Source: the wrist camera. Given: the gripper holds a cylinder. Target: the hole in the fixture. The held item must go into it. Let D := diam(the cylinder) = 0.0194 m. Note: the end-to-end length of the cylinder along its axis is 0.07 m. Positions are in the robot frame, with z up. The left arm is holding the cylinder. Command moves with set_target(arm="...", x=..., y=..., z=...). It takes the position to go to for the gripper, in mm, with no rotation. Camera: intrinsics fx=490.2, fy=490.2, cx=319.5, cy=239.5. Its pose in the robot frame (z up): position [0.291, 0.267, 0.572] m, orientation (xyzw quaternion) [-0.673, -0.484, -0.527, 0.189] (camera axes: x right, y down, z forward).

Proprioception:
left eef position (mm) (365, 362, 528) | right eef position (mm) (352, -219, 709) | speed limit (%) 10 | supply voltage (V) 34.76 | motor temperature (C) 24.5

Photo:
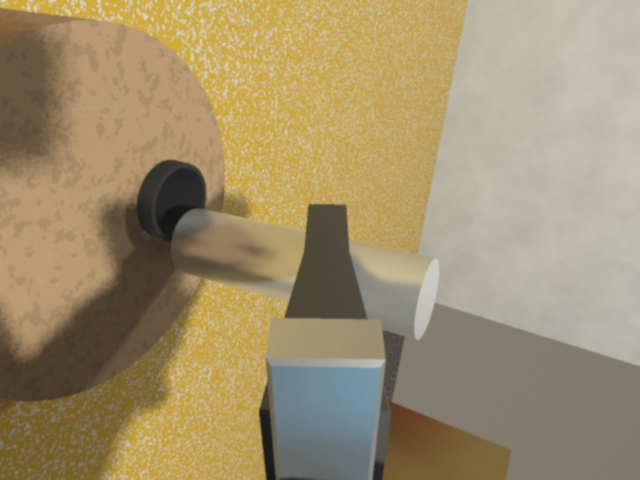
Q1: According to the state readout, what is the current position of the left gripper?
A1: (365, 362, 528)
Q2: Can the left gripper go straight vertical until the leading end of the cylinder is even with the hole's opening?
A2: set_target(arm="left", x=365, y=362, z=526)
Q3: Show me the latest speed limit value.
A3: 10%
